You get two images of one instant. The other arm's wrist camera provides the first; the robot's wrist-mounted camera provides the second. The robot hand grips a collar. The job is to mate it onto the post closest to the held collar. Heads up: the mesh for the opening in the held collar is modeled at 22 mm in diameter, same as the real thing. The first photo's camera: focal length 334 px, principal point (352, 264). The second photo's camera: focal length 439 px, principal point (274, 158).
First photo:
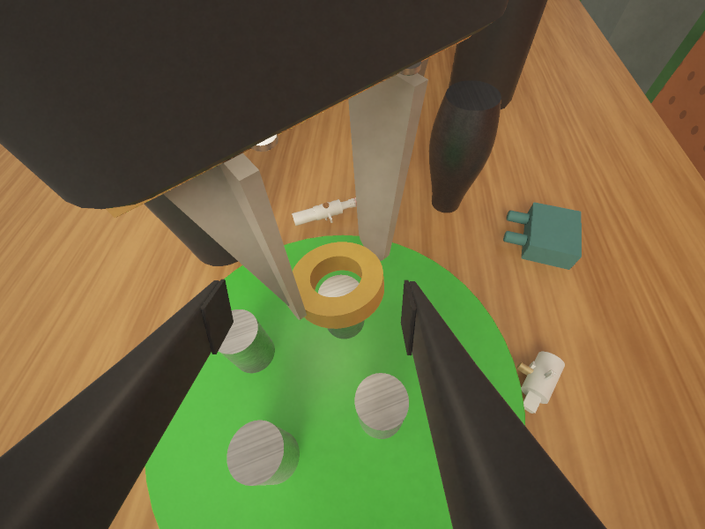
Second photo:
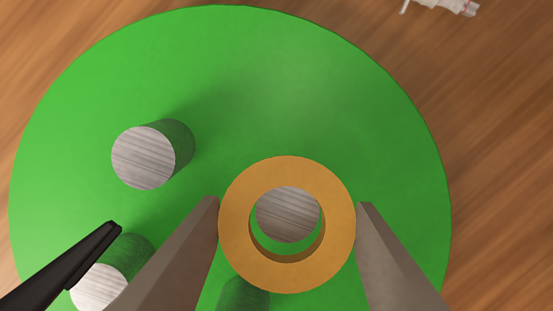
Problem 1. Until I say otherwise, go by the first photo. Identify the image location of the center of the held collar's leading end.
(339, 289)

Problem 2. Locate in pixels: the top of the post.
(340, 294)

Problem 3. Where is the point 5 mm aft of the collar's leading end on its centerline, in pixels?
(337, 282)

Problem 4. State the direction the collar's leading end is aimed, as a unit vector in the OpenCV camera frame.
[0.12, 0.65, 0.75]

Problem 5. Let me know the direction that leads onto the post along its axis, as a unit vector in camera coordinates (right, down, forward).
[0.05, 0.54, 0.84]

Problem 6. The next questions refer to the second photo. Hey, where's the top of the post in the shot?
(287, 212)

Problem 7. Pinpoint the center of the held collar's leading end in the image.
(286, 219)

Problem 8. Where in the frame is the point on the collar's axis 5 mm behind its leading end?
(286, 222)

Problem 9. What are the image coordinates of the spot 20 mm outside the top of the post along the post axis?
(286, 234)

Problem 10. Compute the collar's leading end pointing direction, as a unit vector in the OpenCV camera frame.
[0.00, -0.02, 1.00]

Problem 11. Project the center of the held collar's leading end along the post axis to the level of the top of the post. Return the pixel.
(286, 214)

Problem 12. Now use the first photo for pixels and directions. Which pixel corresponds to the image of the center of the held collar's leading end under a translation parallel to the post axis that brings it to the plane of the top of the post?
(340, 295)

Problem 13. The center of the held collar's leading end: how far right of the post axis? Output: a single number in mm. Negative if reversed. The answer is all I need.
0

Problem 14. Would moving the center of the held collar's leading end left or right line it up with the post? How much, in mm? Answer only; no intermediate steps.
0 mm

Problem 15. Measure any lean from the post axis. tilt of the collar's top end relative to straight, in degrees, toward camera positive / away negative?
-9°

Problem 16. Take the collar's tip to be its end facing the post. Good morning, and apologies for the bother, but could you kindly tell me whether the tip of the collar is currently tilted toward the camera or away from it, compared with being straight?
Toward

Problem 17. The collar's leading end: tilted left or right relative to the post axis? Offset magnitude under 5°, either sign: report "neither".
neither

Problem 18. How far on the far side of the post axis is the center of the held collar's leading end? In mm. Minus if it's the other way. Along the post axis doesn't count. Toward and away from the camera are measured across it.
-1
